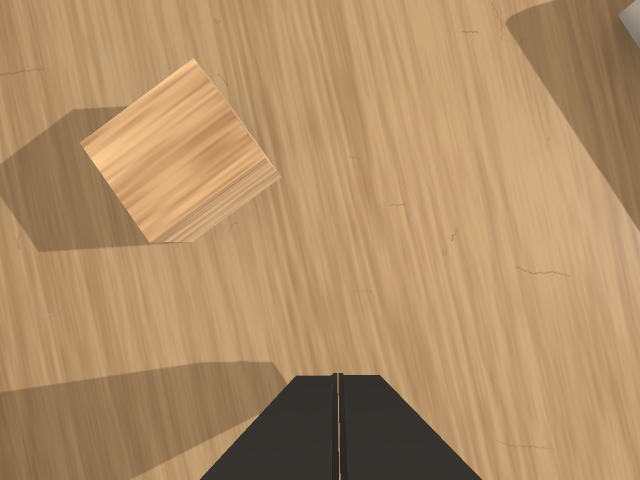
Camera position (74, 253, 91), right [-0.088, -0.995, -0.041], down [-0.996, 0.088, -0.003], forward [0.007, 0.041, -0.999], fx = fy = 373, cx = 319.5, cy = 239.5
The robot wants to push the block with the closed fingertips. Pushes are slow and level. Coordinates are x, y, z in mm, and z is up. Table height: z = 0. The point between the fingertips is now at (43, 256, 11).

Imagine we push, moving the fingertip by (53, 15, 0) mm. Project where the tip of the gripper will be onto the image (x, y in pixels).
(245, 148)

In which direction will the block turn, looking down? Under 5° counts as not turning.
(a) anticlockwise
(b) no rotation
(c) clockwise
a
